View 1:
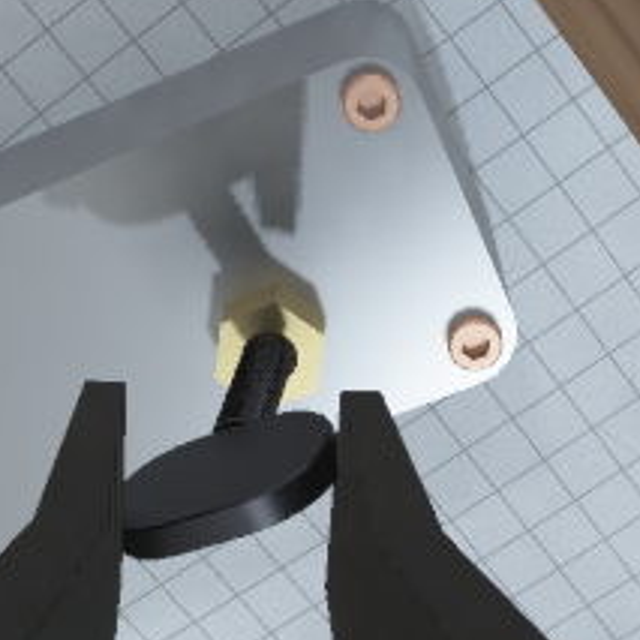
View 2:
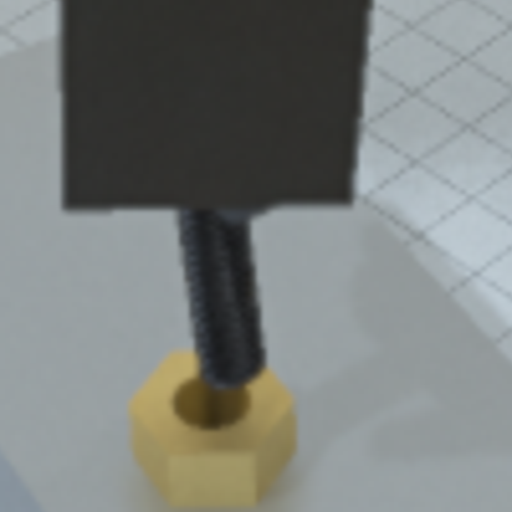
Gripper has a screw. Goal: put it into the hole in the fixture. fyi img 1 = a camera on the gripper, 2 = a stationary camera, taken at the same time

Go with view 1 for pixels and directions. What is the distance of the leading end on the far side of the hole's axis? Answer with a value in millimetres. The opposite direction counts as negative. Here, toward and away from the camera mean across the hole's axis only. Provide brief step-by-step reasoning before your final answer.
View 1: leading end at (268, 356), hole at (269, 357)
View 2: leading end at (232, 367), hole at (211, 401)
Let g be the gap along the axis, d the offset away from view 1's camera, and s the offset to the right in view 1
s ≈ -0.2 mm
In view 1 it looks -0.2 mm out along the axis: 0.4 g + 0.92 d = -0.2
In view 2 it looks 2.7 mm out along the axis: 0.7 g + 0.04 d - 0.72 s = 2.7
Solving: g = 3.8 mm, d = -1.9 mm
Answer: -1.9

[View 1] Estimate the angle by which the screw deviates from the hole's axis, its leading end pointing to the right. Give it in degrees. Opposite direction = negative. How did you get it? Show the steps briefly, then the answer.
Leading end at (268, 356)
30 mm back along its center line: (220, 491)
If it were straight, that would be at (251, 478)
The difference has a component of 29.3 px to the left
At about 10.26 px/mm, that's 29.3 / 10.26 = 2.9 mm
Its tail end leans asin(2.9 / 30) = 6° that way, so its leading end points to the right
Answer: +6

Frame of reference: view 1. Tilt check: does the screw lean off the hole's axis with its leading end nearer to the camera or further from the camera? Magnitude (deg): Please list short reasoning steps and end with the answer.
If it were straight, the screw would be seen about 24° from end-on
It's seen about 28° from end-on
Its tail end leans 28 - 24 = 4° further from the camera, so its leading end points nearer to the camera
Answer: nearer, 4°
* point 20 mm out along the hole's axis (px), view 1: (259, 433)
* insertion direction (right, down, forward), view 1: [0.10, -0.34, 0.94]
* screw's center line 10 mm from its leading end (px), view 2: (220, 273)
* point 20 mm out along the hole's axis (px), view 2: (203, 226)
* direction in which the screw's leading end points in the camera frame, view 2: [0.06, 0.82, 0.57]
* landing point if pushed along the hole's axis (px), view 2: (233, 399)
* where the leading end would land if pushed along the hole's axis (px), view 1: (269, 343)
